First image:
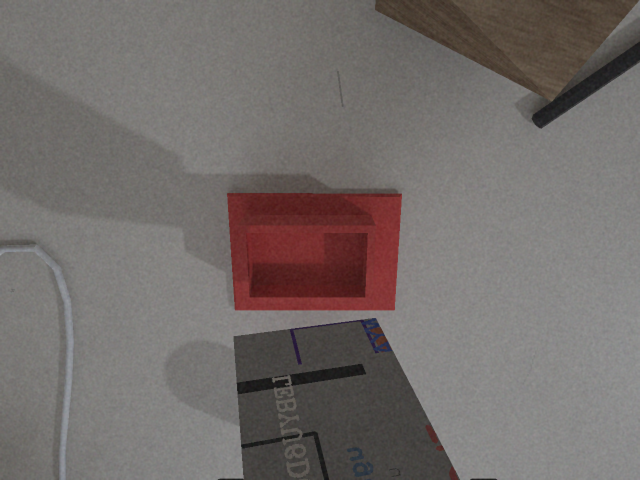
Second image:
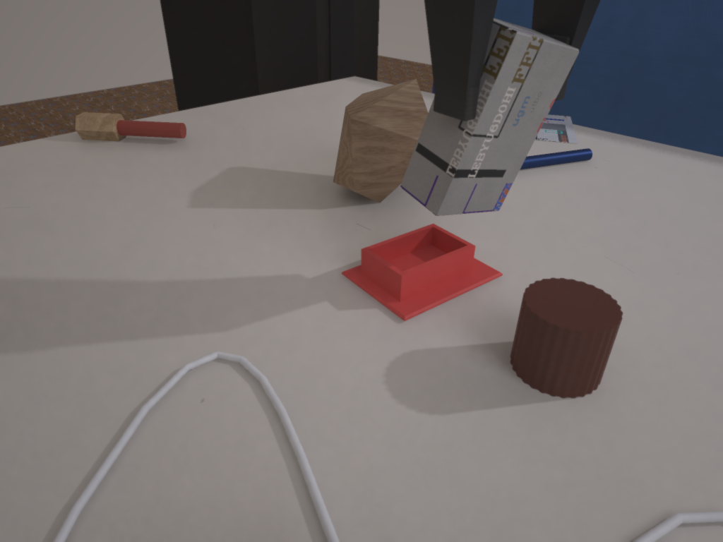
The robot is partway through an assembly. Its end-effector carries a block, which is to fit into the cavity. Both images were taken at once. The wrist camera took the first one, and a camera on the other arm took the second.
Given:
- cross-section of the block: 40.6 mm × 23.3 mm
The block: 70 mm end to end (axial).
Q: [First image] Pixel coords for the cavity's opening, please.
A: (307, 266)

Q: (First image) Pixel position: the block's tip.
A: (306, 356)

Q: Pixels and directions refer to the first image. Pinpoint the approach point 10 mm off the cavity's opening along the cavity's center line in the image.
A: (306, 277)

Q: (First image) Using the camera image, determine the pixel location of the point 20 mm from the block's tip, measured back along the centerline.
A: (321, 411)

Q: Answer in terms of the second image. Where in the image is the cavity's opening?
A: (418, 247)

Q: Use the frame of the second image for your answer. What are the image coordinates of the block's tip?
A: (450, 199)

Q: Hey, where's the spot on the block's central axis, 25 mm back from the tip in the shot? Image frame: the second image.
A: (474, 145)

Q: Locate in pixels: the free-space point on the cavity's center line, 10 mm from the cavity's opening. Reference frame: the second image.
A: (420, 228)

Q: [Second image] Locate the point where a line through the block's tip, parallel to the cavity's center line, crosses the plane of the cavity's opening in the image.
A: (443, 261)

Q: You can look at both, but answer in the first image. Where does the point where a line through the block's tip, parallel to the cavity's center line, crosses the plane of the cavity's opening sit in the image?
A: (308, 308)

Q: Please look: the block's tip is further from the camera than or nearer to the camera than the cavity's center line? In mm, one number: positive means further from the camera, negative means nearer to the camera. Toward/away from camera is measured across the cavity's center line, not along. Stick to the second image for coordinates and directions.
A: -11.1

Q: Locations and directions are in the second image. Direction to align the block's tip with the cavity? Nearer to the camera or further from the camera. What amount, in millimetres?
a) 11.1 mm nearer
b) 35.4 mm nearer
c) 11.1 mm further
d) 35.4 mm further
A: c

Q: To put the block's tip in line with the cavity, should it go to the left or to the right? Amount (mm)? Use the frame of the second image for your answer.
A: 12.1 mm left

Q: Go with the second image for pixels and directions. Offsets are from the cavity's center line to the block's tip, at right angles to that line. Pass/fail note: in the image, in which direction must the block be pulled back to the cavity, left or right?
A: Left

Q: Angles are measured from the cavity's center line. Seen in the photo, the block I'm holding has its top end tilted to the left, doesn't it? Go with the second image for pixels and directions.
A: No

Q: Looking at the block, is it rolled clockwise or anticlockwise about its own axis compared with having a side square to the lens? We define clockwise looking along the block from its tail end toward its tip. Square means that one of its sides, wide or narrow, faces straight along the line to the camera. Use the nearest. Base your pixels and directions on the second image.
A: clockwise

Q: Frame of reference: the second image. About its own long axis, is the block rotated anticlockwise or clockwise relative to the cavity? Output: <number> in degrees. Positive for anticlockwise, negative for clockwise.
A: 0.0
